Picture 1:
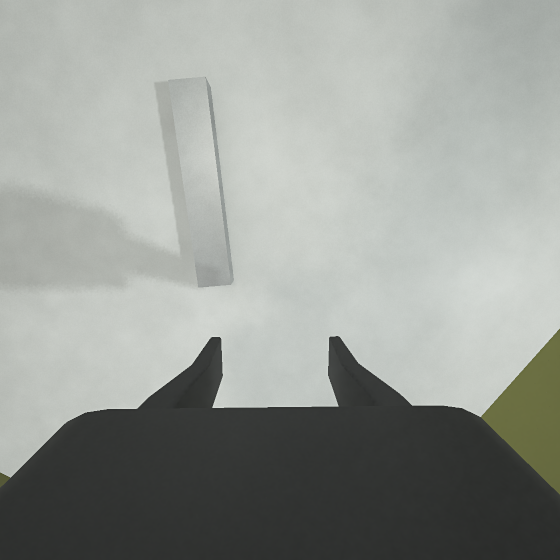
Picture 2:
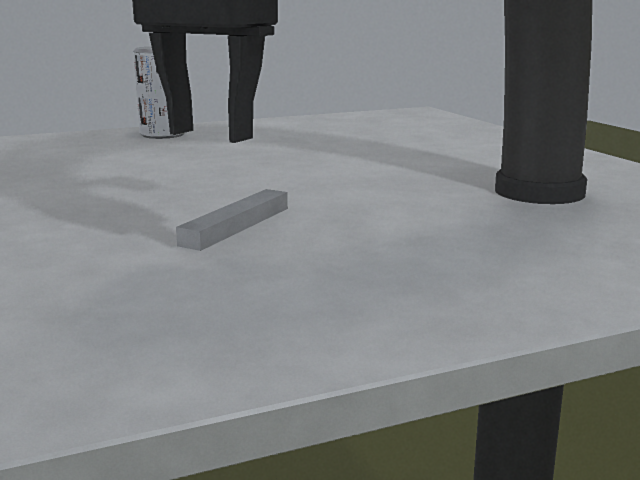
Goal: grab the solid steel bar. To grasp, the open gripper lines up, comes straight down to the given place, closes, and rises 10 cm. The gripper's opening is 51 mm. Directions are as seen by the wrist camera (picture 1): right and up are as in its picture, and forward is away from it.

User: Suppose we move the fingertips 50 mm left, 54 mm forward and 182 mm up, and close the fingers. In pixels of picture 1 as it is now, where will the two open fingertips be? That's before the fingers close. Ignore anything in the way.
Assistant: [160, 58] and [238, 59]

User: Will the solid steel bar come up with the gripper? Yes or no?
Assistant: No
